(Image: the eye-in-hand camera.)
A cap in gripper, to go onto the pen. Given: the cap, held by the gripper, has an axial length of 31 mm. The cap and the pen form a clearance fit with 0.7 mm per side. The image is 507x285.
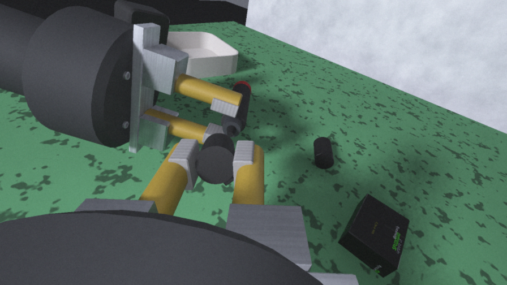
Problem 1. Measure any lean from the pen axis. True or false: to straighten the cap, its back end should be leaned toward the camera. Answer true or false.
false
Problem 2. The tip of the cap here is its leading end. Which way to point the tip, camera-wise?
Toward the camera.
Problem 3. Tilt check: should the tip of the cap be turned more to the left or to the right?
right
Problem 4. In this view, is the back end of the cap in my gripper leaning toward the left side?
No
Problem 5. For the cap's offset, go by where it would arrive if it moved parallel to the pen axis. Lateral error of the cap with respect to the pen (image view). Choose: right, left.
Left
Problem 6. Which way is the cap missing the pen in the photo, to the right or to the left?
It's missing it to the left.
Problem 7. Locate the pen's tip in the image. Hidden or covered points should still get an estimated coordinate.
(230, 134)
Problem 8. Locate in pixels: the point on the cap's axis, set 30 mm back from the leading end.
(215, 164)
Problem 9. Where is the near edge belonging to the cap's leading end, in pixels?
(223, 133)
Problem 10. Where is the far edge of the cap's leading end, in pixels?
(215, 162)
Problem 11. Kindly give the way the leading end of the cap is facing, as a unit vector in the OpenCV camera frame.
[-0.11, -0.23, 0.97]
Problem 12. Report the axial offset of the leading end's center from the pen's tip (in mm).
16.9 mm
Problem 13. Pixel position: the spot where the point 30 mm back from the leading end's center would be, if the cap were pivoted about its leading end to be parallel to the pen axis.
(208, 182)
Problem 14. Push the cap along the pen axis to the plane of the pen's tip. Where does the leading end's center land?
(223, 134)
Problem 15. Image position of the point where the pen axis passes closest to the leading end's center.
(226, 148)
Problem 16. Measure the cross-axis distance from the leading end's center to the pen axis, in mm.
4.4 mm
